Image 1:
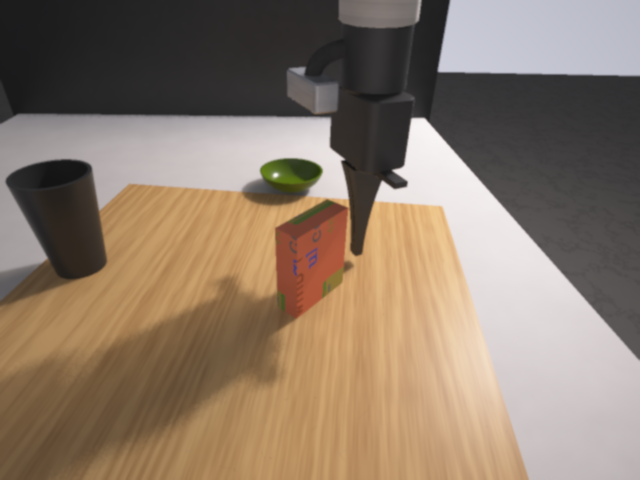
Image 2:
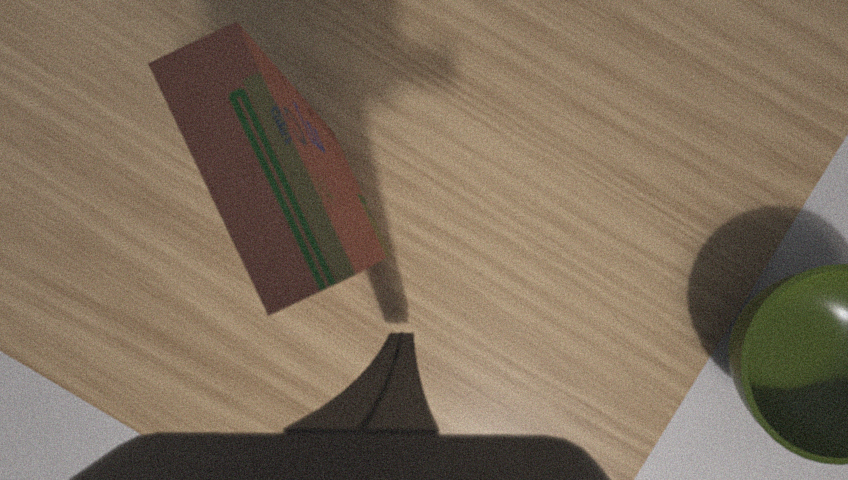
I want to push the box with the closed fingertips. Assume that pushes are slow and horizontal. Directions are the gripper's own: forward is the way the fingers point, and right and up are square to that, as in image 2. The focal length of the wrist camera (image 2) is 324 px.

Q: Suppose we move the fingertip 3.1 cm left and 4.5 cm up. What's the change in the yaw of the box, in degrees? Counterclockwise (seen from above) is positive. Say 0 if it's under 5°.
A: -20

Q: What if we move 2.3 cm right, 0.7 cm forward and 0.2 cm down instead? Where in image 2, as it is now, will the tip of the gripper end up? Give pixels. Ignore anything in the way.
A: (448, 339)
